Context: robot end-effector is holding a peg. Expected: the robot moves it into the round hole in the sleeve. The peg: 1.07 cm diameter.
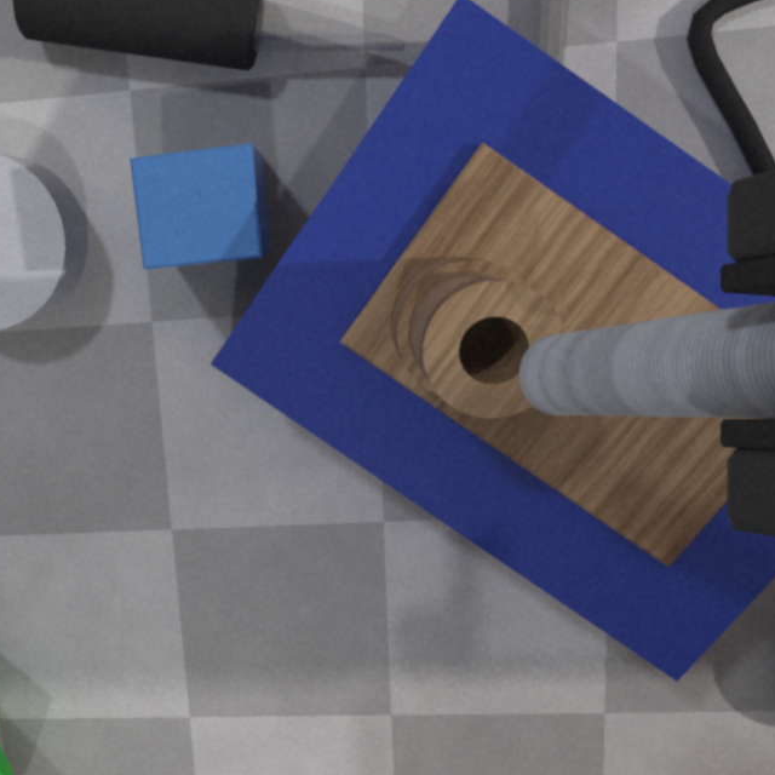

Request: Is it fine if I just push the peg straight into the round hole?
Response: Not yet. Tilt the peg's rear end 16° left and 12° down in the image, pivoting on its leading end. Shift the peg 3.3 mm left. Then slide it straight in.

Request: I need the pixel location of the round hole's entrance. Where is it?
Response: [493, 350]

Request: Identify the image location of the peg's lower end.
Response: [550, 375]

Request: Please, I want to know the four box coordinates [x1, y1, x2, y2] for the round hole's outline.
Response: [458, 316, 529, 384]

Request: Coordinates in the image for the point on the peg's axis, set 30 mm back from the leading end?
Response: [716, 364]

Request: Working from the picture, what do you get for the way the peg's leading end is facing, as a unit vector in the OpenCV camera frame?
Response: [-0.18, 0.00, 0.98]

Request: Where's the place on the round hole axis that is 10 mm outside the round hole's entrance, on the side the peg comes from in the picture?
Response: [507, 361]

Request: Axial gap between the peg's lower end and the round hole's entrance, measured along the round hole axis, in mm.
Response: Unclear when looking along the axis: about 9 to 24 mm. A look from the side would settle it.

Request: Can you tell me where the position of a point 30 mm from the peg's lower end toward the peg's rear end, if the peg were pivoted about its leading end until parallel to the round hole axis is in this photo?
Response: [629, 429]

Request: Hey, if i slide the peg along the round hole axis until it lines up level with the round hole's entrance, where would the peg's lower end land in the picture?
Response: [515, 351]
